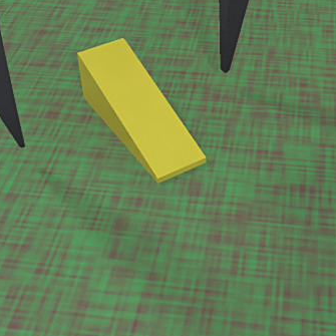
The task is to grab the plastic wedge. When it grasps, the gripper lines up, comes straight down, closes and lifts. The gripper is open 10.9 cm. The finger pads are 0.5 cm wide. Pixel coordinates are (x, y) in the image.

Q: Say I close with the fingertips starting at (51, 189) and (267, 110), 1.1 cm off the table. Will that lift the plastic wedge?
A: No.
